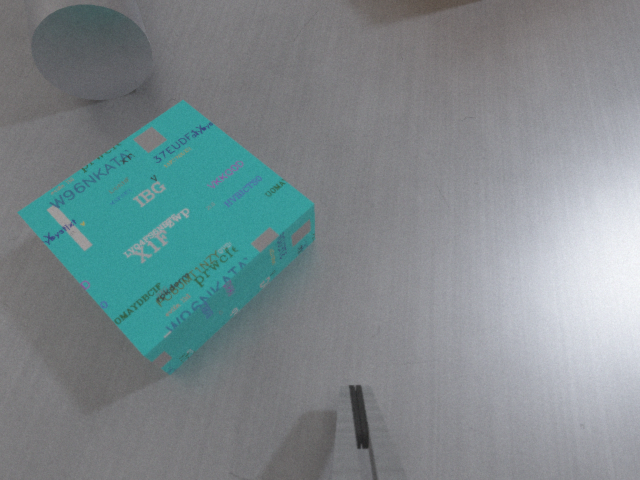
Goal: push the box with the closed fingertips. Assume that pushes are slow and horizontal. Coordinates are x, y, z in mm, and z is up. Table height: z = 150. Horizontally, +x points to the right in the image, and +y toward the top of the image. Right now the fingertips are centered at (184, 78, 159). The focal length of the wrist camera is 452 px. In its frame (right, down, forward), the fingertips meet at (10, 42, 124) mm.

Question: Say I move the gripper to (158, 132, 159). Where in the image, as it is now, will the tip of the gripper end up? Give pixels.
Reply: (271, 222)

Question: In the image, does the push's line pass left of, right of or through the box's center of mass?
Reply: Right of it

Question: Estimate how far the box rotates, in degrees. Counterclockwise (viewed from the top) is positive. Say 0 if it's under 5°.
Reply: 16
